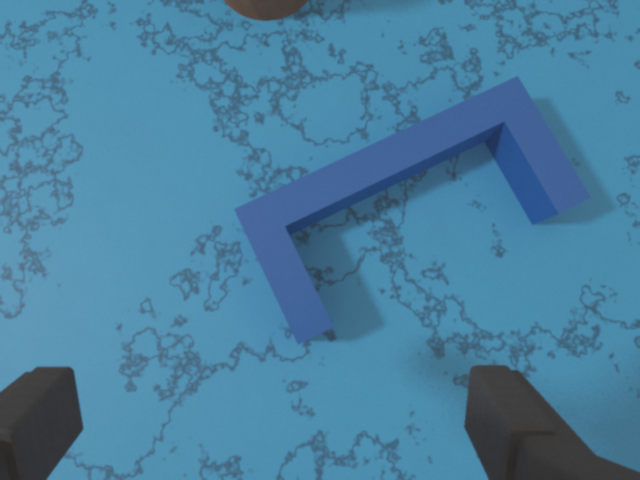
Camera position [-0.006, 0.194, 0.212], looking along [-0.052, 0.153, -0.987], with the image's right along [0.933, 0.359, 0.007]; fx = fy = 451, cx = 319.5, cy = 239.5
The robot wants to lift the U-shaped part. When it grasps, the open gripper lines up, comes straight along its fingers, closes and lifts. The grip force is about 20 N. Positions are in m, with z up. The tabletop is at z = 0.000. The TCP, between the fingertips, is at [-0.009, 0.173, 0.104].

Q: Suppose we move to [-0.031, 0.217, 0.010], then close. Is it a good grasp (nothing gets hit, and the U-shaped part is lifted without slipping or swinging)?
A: Yes
